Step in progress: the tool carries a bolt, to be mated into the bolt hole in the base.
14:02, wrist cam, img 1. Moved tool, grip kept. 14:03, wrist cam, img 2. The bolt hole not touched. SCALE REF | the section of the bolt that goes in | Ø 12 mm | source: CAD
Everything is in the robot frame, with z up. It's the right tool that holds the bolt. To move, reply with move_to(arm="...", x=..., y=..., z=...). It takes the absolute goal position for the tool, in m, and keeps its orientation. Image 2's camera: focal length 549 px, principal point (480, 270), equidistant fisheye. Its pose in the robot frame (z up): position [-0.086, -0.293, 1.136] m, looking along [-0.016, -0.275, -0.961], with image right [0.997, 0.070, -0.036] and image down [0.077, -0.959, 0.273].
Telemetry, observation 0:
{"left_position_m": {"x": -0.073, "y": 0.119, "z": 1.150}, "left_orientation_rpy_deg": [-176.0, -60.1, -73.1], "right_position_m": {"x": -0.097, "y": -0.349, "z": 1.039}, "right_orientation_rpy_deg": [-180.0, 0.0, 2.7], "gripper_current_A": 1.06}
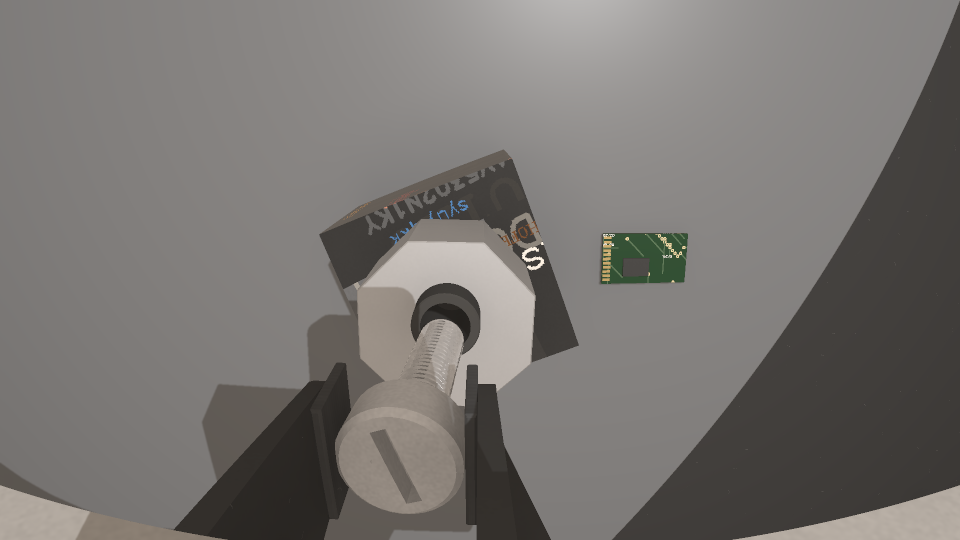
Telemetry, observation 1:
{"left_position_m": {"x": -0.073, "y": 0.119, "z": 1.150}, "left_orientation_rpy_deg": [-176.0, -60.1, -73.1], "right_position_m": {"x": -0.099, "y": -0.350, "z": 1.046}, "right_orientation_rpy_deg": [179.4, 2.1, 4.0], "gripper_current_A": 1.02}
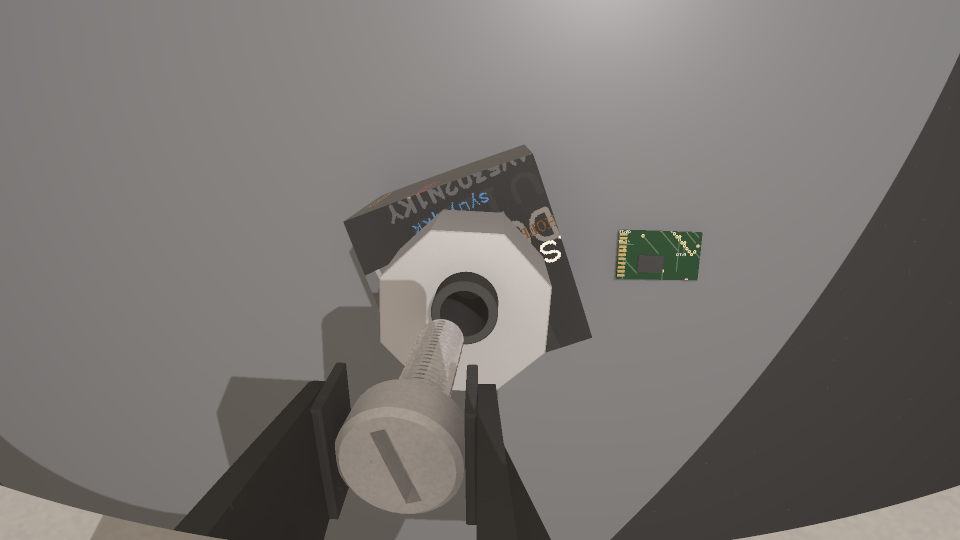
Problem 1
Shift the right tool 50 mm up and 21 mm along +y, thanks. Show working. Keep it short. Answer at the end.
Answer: Now at {"x": -0.099, "y": -0.350, "z": 1.046}
Move by {"x": 0.000, "y": 0.021, "z": 0.050}
x: -0.099 + 0.000 = -0.099
y: -0.350 + 0.021 = -0.329
z: 1.046 + 0.050 = 1.096
Answer: move_to(arm="right", x=-0.099, y=-0.329, z=1.096)
